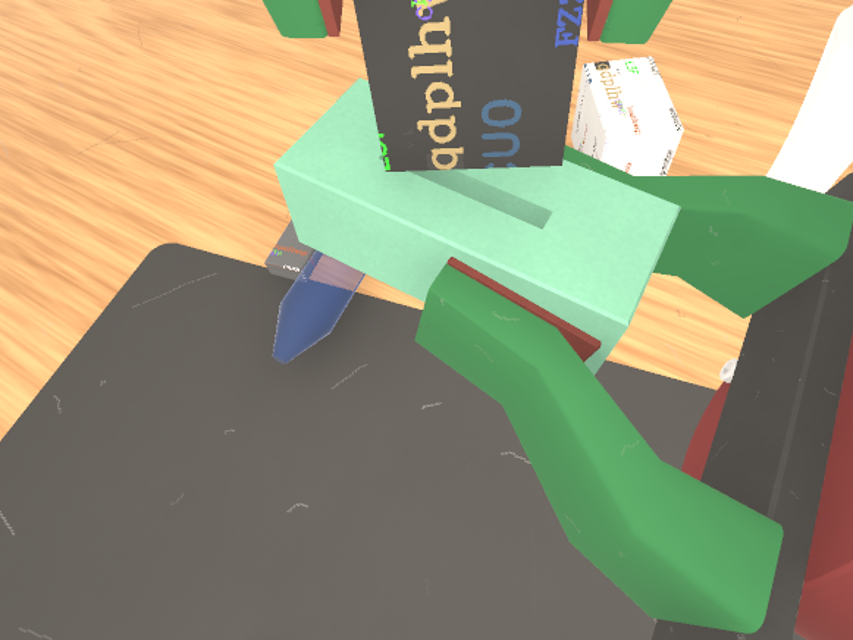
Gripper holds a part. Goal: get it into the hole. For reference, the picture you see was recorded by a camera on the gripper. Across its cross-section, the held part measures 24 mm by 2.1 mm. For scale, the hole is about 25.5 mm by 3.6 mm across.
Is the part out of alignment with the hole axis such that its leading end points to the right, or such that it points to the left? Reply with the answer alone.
Right
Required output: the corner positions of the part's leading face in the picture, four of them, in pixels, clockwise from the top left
(387, 163), (560, 157), (562, 166), (385, 172)
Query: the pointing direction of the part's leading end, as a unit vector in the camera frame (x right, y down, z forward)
[0.07, 0.58, 0.81]
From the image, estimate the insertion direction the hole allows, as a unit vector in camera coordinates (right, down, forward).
[-0.04, 0.46, 0.89]
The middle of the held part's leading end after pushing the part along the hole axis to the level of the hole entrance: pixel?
(471, 173)
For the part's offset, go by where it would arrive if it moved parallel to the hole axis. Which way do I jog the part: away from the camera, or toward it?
toward
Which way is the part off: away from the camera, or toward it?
away
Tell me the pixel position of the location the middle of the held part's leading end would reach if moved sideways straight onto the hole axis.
(464, 175)
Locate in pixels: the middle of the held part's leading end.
(472, 165)
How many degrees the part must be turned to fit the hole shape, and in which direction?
27° clockwise
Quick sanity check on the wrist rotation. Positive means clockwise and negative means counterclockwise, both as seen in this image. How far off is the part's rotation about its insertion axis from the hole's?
-27°
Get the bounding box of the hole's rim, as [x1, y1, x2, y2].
[378, 143, 553, 229]
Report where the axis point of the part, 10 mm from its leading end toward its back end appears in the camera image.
(470, 93)
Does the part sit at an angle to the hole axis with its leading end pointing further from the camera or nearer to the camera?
Nearer
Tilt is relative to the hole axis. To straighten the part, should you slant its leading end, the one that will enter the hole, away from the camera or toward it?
away
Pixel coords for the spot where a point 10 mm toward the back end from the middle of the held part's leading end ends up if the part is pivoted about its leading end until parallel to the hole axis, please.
(479, 100)
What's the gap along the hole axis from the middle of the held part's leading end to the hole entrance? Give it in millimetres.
1.5 mm
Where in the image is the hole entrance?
(463, 184)
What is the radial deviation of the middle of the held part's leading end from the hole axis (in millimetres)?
2.4
